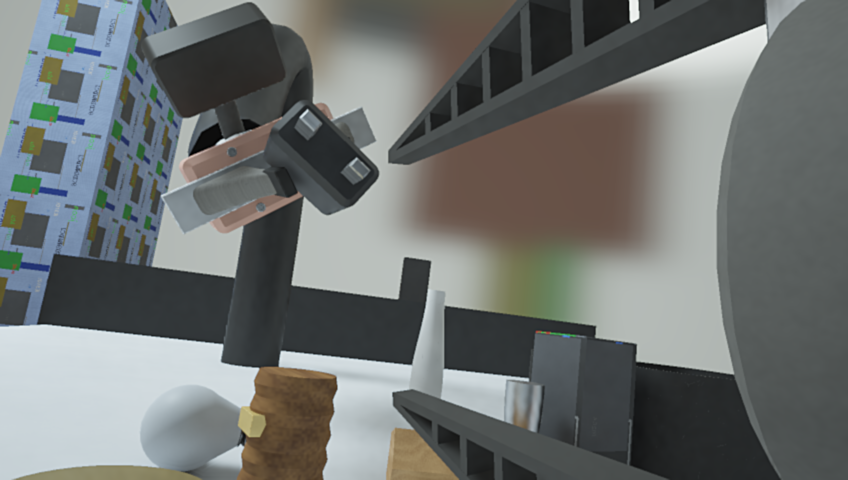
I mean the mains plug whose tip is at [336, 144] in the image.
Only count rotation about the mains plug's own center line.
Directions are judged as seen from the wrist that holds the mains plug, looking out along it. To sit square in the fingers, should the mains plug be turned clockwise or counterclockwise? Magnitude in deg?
counterclockwise, 19°
